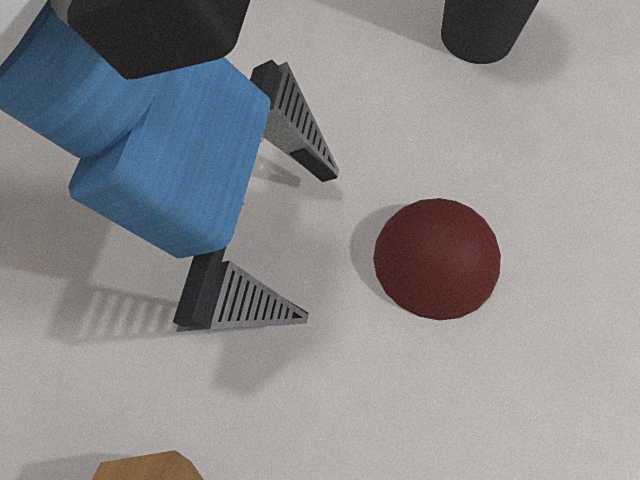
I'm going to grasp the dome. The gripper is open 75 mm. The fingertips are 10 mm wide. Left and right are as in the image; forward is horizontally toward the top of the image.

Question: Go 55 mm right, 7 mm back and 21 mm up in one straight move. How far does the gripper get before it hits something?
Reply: All the way
